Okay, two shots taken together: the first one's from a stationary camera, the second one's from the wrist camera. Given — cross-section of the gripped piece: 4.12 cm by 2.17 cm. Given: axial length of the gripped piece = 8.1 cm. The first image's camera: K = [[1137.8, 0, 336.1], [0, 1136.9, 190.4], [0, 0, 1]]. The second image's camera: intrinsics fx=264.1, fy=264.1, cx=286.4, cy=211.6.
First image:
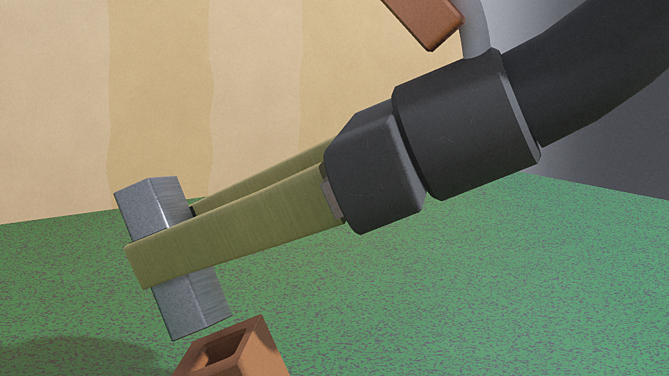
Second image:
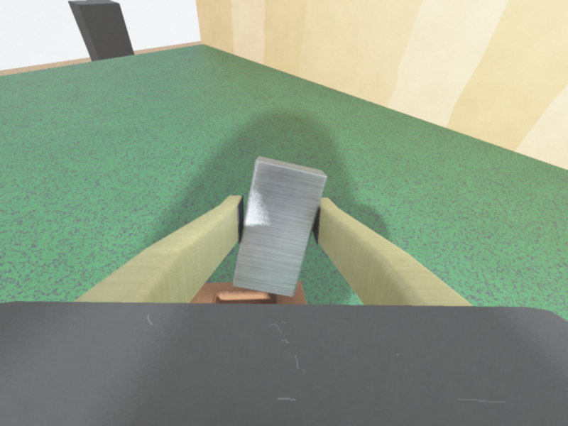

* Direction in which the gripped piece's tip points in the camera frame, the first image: [0.38, 0.93, -0.05]
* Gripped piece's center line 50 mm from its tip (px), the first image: (167, 238)
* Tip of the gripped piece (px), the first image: (203, 328)
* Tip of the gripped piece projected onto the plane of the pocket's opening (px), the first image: (211, 346)
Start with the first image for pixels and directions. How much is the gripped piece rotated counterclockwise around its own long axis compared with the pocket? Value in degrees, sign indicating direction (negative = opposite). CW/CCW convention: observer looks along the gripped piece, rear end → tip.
-4
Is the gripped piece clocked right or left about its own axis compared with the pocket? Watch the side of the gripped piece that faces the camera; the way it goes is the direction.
Left
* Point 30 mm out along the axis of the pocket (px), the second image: (245, 261)
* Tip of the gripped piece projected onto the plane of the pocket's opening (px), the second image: (263, 295)
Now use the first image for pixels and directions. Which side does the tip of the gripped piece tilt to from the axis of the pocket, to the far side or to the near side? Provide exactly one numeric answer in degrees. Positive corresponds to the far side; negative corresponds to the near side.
-11
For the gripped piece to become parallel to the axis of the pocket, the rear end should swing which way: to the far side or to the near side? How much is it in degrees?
Near side, 11°
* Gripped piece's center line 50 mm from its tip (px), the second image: (279, 214)
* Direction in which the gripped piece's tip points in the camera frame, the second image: [-0.23, 0.93, 0.30]
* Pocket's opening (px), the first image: (217, 349)
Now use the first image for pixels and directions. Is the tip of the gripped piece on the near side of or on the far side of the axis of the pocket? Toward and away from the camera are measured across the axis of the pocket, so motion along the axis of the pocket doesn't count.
Far side
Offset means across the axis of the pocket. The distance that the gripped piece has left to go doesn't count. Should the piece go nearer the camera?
Yes
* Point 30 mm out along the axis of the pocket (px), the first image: (192, 297)
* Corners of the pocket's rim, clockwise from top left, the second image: (217, 292), (277, 290), (279, 311), (211, 314)
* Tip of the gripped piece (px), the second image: (263, 282)
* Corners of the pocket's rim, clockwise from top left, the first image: (205, 344), (243, 329), (230, 355), (189, 372)
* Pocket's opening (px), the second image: (246, 301)
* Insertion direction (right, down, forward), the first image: [0.40, 0.91, 0.15]
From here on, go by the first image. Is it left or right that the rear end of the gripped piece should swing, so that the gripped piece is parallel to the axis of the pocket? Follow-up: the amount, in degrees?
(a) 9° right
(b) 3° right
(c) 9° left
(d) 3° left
d
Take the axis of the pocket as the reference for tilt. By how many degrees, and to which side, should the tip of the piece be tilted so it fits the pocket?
3° to the right
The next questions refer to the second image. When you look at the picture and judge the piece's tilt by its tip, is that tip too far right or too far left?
The tip is too far left.
